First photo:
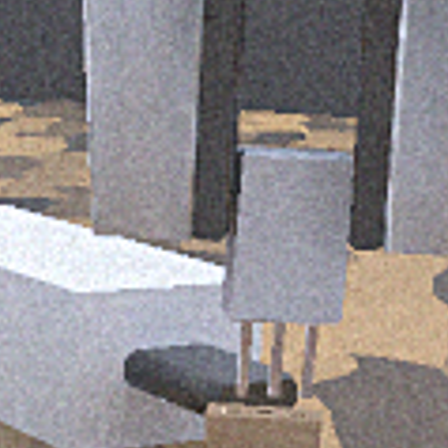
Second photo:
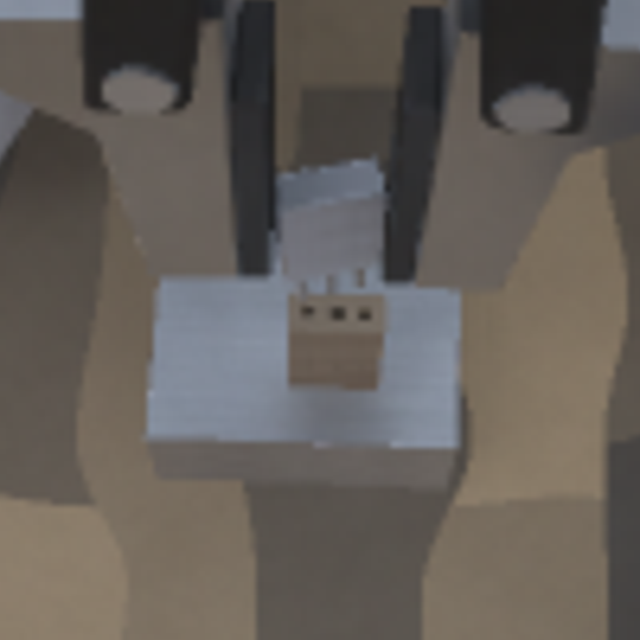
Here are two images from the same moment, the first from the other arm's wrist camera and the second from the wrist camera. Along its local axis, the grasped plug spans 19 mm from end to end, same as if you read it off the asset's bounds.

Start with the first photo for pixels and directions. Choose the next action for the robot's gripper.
Twist the grasped plug 15° clockwise, as seen from its top. Shift the grasped plug 0.6 mm left and 1.6 mm farther from the camera. Then slide it straight in.
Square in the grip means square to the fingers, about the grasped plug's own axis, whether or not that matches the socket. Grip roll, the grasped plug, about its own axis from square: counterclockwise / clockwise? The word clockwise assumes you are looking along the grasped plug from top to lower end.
Counterclockwise
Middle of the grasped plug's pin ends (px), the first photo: (273, 396)
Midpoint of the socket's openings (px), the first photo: (264, 412)
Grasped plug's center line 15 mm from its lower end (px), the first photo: (291, 201)
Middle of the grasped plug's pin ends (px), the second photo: (330, 289)
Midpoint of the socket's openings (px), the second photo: (337, 313)
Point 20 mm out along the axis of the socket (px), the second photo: (343, 207)
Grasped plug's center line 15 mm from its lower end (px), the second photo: (329, 206)
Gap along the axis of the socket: 1.7 mm
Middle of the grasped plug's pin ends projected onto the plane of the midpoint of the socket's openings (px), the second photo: (330, 297)
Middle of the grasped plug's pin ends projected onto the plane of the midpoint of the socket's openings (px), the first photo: (272, 417)
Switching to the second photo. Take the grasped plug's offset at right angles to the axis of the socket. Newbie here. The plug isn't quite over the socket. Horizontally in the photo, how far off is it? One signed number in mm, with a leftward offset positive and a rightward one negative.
+0.7 mm
